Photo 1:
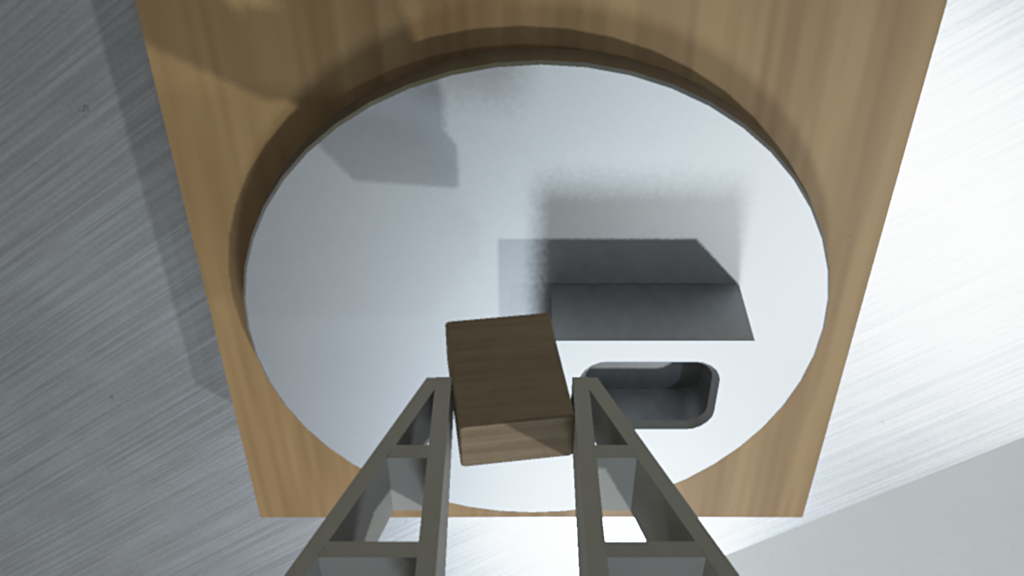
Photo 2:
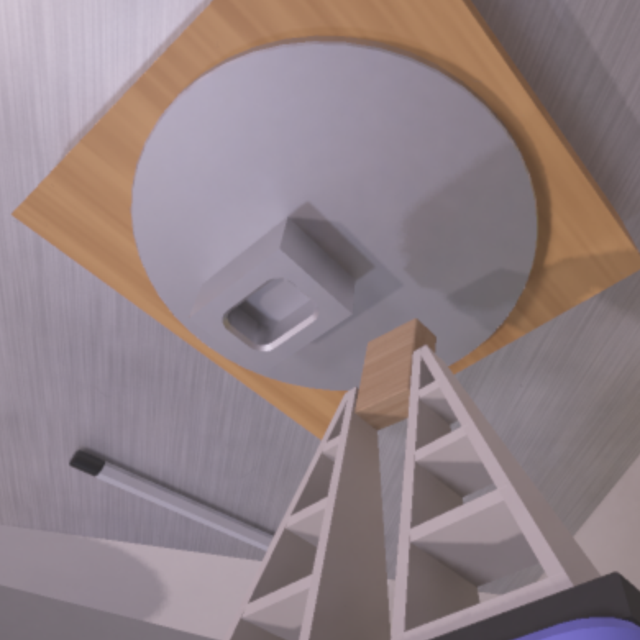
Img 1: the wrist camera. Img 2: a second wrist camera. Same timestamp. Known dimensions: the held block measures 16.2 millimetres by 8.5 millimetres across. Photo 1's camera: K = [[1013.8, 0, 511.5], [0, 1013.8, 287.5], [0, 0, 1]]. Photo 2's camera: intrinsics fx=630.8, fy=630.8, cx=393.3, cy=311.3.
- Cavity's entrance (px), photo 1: [647, 396]
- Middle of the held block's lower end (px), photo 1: [497, 336]
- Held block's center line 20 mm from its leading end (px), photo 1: [515, 429]
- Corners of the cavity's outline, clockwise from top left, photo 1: [586, 366], [715, 366], [705, 425], [582, 425]
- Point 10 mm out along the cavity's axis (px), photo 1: [653, 438]
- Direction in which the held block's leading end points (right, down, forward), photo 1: [-0.14, -0.62, 0.77]
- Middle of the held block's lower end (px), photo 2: [401, 339]
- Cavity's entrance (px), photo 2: [270, 316]
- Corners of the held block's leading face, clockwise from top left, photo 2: [366, 342], [416, 316], [437, 337], [388, 361]
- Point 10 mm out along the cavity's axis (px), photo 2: [264, 341]
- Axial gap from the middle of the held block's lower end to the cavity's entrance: 9.0 mm
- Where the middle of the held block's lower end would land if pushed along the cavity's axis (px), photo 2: [401, 317]
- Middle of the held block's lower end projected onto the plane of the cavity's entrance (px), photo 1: [498, 300]
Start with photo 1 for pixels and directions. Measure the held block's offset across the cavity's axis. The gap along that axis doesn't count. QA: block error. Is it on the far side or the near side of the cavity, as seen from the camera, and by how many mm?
Near side, 24.5 mm
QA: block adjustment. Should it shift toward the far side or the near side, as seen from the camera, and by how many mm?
Far side, 24.5 mm
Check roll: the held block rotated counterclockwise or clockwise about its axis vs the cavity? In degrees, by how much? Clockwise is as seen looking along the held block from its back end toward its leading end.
0°
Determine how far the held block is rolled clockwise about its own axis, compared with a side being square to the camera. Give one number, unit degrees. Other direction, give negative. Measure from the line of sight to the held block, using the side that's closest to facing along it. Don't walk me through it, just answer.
8
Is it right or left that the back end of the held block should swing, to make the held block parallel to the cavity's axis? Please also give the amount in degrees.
Left, 8°
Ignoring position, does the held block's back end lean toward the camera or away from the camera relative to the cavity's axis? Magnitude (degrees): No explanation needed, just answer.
Away, 1°
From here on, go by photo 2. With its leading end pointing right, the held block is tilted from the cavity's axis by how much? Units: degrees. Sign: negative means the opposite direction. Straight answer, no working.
5
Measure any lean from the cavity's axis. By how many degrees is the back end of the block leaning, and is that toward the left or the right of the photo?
5°, toward the left.
